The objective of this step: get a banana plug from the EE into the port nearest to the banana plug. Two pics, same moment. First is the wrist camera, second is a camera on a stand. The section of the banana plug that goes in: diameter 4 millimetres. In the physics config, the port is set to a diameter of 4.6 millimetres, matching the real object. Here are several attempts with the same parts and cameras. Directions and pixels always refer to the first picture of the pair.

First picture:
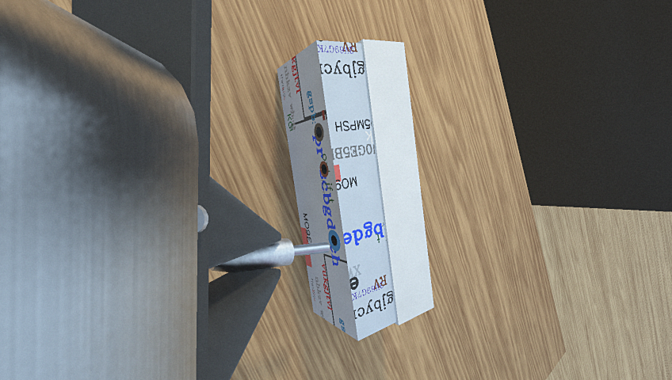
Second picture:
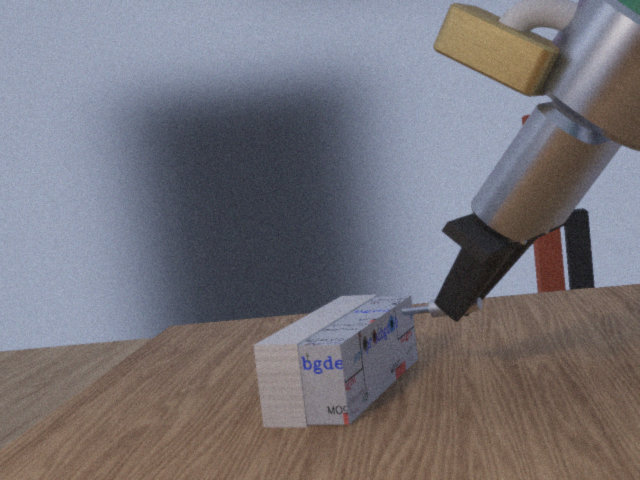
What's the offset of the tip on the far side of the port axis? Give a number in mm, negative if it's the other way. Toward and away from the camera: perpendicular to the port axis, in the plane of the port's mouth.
-6

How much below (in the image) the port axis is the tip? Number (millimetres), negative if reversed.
2
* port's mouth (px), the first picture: (334, 240)
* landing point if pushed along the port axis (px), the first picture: (342, 242)
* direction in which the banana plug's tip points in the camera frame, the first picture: [0.79, 0.01, 0.61]

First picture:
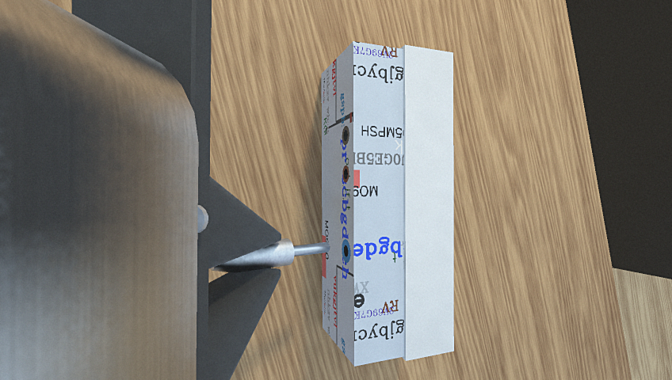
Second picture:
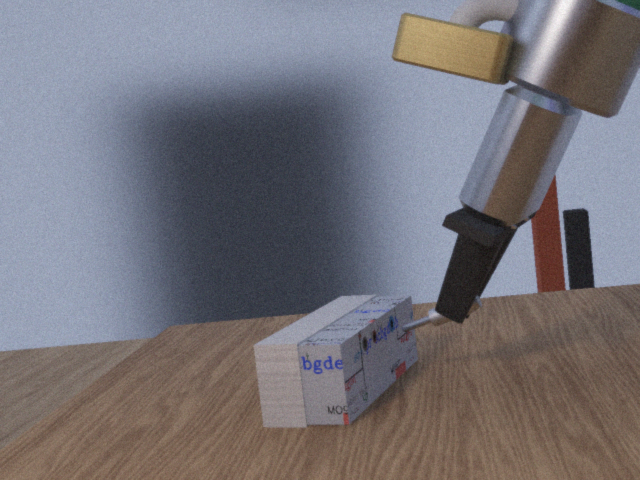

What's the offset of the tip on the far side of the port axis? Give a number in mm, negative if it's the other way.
2

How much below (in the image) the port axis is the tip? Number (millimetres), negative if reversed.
-2
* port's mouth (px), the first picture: (346, 251)
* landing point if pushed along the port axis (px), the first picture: (343, 246)
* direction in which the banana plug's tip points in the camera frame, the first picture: [0.79, 0.01, 0.61]
